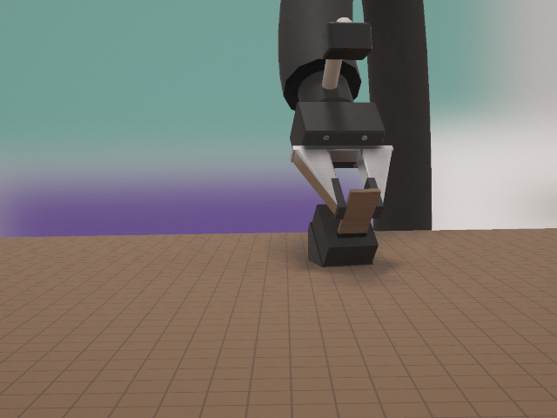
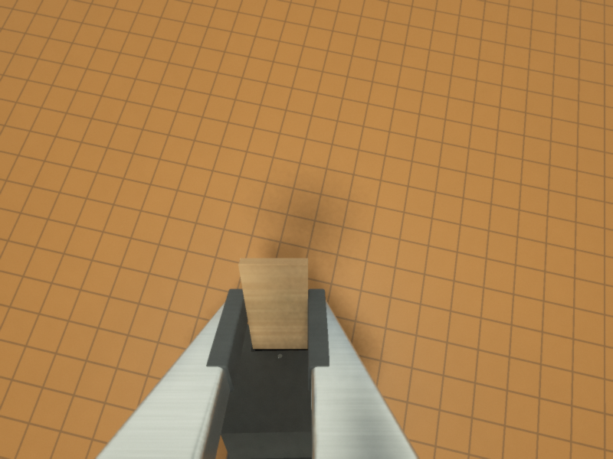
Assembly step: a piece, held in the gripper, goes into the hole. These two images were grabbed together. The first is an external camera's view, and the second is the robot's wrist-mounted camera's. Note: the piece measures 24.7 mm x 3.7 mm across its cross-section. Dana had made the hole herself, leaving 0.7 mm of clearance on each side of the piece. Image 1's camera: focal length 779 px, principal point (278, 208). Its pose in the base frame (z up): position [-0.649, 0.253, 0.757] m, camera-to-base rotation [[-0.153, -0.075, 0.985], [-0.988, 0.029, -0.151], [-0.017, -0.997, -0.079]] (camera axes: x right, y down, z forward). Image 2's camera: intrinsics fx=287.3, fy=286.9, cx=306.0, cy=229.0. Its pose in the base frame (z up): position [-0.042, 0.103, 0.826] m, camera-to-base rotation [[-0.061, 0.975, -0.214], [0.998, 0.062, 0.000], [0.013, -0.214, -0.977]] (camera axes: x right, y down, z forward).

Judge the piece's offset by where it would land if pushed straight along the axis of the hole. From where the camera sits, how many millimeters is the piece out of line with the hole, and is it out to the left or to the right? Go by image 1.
0.9 mm, to the left
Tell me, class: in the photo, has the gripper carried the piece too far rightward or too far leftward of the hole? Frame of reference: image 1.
It has carried it too far leftward.
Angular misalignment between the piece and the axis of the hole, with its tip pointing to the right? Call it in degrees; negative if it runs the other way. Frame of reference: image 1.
0
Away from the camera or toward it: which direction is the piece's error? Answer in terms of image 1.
Away from the camera.
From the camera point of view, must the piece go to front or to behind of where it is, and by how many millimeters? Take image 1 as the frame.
To front, 1.5 mm
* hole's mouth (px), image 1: (352, 234)
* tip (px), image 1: (352, 231)
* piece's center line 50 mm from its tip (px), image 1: (365, 190)
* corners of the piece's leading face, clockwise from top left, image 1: (337, 230), (365, 229), (366, 233), (338, 233)
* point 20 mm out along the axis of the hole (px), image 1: (357, 219)
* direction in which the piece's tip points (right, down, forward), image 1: [-0.14, 0.67, 0.73]
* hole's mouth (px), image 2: (280, 345)
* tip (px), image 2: (280, 345)
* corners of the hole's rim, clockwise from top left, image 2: (253, 340), (308, 339), (308, 349), (251, 350)
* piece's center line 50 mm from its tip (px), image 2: (273, 262)
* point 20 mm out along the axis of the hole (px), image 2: (278, 316)
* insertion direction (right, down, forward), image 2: [0.00, 0.83, 0.56]
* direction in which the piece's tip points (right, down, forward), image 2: [0.00, 0.83, 0.56]
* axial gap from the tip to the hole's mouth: 2.2 mm
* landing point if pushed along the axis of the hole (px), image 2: (280, 348)
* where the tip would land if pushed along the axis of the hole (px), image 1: (351, 233)
